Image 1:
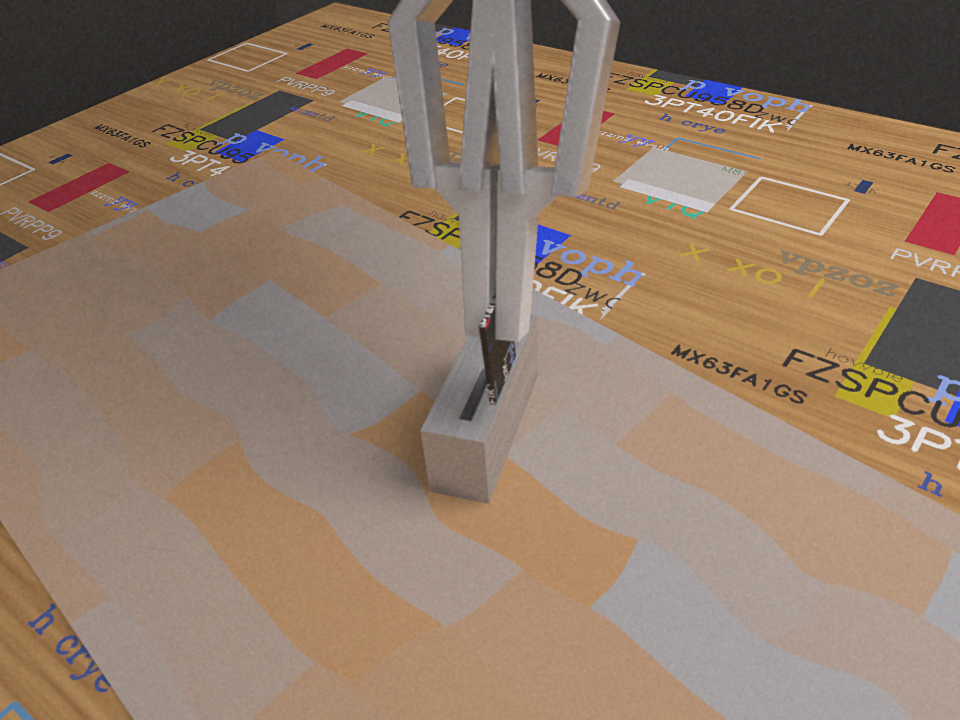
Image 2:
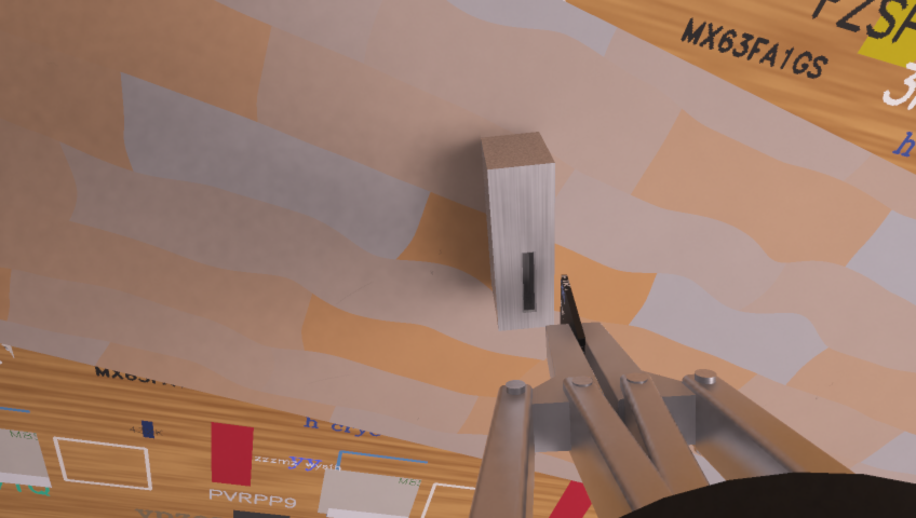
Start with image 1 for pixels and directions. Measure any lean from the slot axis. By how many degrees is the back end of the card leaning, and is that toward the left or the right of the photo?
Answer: 3°, toward the left.
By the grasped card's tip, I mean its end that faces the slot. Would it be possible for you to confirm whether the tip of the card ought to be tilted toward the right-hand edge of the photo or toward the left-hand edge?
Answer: It ought to be tilted toward the left-hand edge.
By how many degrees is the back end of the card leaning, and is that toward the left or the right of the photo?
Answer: 3°, toward the left.
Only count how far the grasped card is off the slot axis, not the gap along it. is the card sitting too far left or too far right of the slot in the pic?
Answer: too far right
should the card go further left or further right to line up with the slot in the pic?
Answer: further left
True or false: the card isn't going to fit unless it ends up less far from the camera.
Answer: False
